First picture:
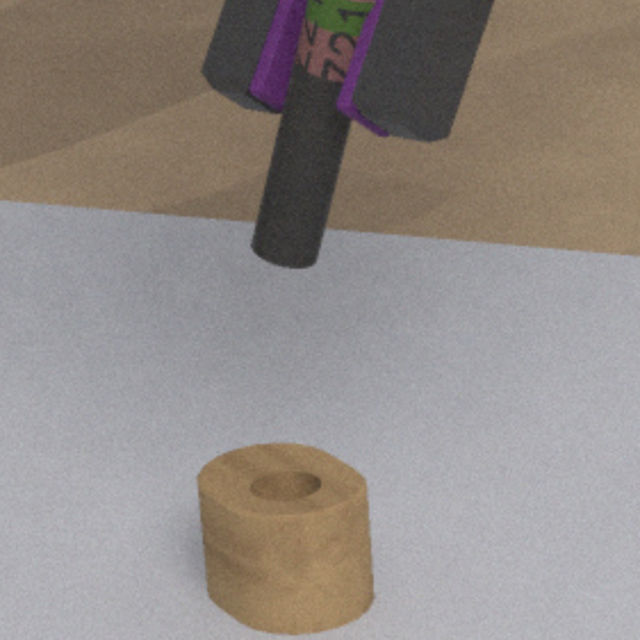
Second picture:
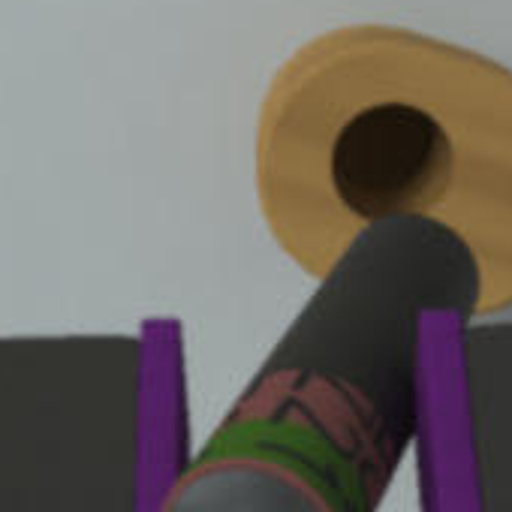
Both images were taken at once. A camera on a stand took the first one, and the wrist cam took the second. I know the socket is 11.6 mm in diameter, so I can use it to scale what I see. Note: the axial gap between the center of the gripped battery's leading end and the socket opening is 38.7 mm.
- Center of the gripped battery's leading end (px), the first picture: (283, 254)
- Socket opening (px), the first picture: (285, 485)
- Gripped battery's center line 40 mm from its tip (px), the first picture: (342, 11)
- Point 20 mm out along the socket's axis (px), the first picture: (276, 370)
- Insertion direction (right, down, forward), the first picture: [0.03, 0.89, 0.45]
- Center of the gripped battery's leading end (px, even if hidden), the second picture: (411, 279)
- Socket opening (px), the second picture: (392, 164)
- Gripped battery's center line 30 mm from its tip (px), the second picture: (312, 443)
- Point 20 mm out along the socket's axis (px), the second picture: (408, 202)
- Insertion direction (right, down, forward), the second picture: [-0.05, -0.27, 0.96]
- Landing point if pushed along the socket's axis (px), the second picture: (379, 189)
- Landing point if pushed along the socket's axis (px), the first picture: (300, 482)

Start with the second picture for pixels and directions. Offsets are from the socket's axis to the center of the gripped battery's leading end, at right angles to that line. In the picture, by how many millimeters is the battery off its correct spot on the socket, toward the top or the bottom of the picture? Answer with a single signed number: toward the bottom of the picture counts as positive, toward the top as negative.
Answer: +2.3 mm

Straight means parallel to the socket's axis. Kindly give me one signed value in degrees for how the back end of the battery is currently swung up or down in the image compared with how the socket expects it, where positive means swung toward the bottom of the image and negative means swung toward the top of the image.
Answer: +7°

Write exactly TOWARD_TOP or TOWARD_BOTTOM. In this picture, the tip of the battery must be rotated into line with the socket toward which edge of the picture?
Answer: TOWARD_BOTTOM

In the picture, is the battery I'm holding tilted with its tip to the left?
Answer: No

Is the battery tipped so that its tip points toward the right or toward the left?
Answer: Its tip points toward the right.

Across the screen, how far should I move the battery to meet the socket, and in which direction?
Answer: 1.2 mm to the right

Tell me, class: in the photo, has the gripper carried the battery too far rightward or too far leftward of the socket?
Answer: It has carried it too far leftward.

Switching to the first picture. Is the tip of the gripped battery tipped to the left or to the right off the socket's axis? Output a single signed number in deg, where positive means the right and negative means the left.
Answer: -16

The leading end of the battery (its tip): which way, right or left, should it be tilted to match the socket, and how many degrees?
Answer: Right, 16°
